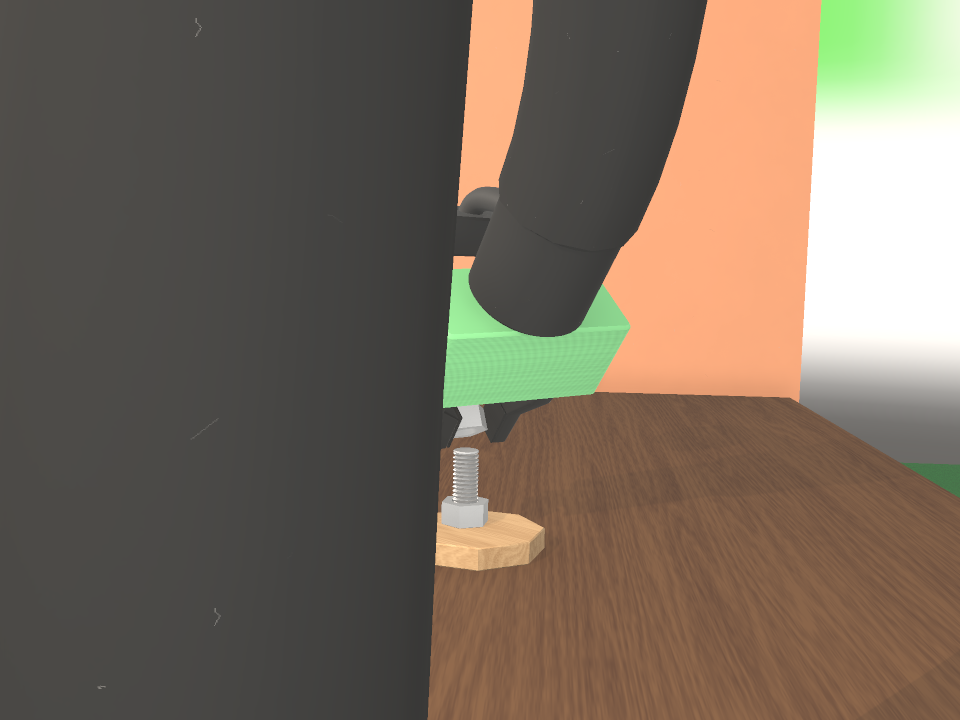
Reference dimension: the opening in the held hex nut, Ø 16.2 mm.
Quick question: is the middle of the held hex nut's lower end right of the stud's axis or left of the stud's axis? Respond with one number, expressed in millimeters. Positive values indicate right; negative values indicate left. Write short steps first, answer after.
Leading end at [464, 432], stud at [466, 449]
Gap along the axis ≈ 9.2 mm
Pushed straight on, it lands at [464, 447]
Its miss has a component of 1.7 px left
Scale that way ≈ 1.64 px/mm
Offset = 1.7 / 1.64 = 1.0 mm
So: -1.0

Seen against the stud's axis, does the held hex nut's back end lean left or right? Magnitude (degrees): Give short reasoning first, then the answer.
Leading end at [464, 432]
10 mm back along its center line: [462, 416]
If it were straight, that would be at [465, 416]
The difference has a component of 3.1 px left
At about 1.63 px/mm, that's 3.1 / 1.63 = 1.9 mm
Its back end leans asin(1.9 / 10) = 11° that way, so its leading end points right
So: 11° left

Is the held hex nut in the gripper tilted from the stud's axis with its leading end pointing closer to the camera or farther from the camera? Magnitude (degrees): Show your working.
If it were straight, the held hex nut would be seen about 80° from end-on
It's seen about 103° from end-on
Its back end leans 103 - 80 = 23° farther from the camera, so its leading end points closer to the camera
So: 23° closer

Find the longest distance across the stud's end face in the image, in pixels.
24

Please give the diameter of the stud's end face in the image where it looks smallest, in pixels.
5

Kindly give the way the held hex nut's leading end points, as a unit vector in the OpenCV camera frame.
[0.18, 0.94, -0.29]

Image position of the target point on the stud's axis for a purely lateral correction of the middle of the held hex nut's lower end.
[466, 434]
